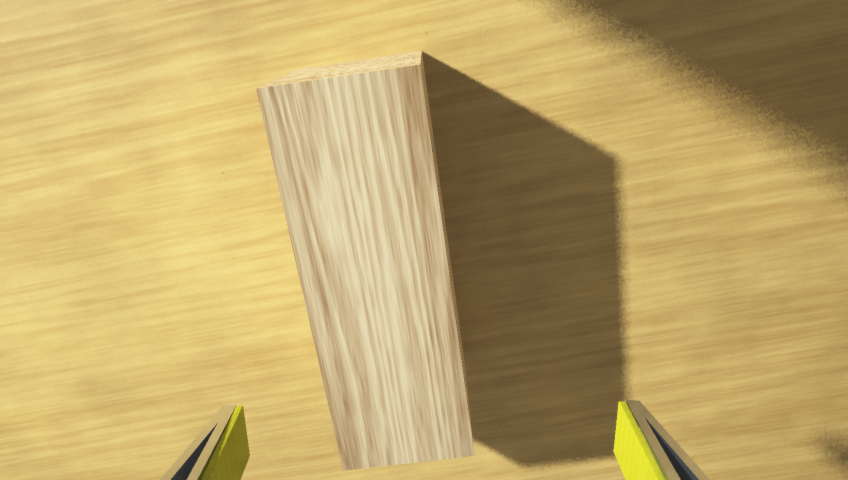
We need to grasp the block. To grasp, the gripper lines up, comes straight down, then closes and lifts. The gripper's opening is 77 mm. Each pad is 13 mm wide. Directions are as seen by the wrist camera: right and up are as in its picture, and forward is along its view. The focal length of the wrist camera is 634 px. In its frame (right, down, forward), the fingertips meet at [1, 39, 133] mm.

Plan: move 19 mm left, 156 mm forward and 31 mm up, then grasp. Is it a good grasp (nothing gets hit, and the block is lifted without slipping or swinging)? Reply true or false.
true
